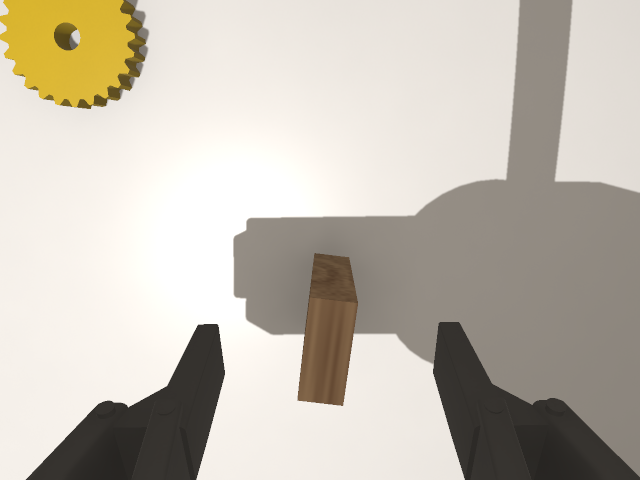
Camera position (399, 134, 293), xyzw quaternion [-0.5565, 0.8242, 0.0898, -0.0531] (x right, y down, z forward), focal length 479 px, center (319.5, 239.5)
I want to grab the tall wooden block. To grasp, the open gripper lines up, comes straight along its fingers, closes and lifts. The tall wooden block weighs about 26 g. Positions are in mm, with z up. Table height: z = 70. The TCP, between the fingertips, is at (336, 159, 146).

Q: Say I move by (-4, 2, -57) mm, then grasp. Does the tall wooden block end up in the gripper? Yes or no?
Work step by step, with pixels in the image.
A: Open fingertips: (247, 303) and (404, 301)
Their height above the table: 19 mm
Way in: clear.
The fingers overlap it by 51 mm from their tips.
Width at the pads: 18 mm
Once gripped, the pads press on it head-on.
Weight: about 26 g
Center of mass: (326, 318)
The pads can hold that.
Answer: Yes
